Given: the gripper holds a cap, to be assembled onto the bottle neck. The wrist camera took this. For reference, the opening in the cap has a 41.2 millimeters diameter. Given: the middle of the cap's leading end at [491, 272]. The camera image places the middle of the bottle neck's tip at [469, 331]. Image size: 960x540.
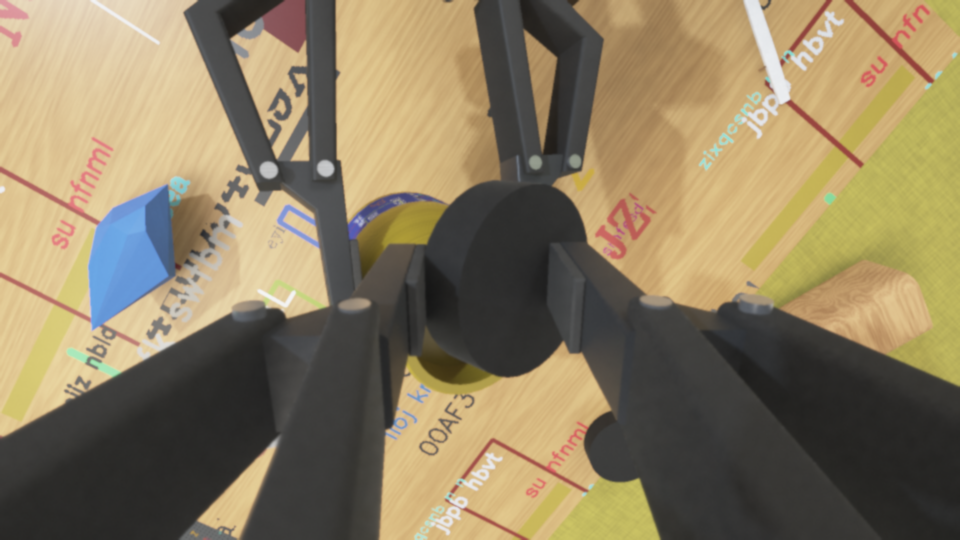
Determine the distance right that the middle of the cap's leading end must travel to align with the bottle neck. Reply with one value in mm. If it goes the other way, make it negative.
-1.7
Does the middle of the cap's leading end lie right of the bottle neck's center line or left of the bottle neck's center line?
Right
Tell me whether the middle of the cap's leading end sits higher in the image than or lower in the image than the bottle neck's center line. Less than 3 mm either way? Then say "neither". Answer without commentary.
Higher
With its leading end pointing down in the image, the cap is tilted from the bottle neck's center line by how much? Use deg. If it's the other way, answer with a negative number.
+1
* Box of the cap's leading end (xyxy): [418, 180, 548, 360]
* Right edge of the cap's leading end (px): [548, 257]
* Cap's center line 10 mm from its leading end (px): [521, 280]
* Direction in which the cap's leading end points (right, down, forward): [-0.69, -0.21, 0.69]
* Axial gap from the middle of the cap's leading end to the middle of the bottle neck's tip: 11.3 mm
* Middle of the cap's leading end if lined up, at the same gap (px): [484, 348]
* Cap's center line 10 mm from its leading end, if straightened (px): [507, 284]
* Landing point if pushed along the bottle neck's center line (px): [475, 261]
